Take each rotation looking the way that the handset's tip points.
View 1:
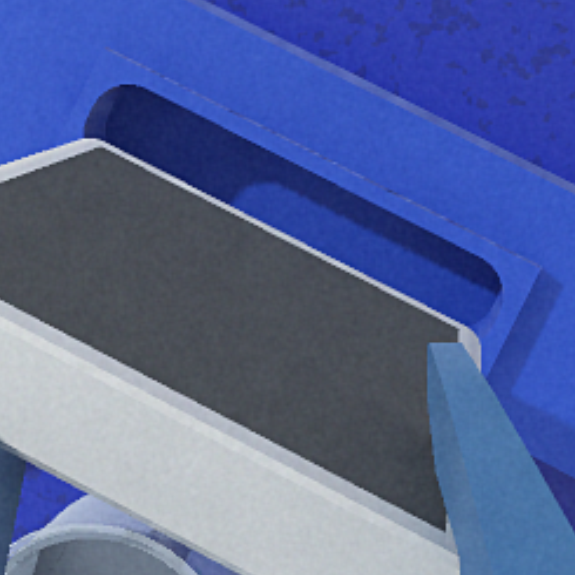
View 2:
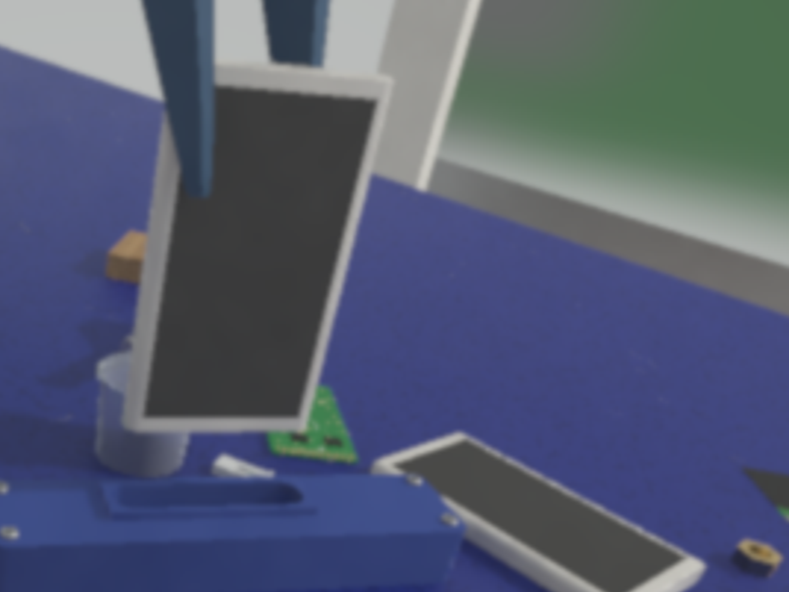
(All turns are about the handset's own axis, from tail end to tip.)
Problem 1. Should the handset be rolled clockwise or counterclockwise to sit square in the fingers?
counterclockwise
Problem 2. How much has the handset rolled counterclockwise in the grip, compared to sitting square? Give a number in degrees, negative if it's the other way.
-26.3
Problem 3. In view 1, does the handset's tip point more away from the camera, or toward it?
away
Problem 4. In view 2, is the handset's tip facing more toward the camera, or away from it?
away
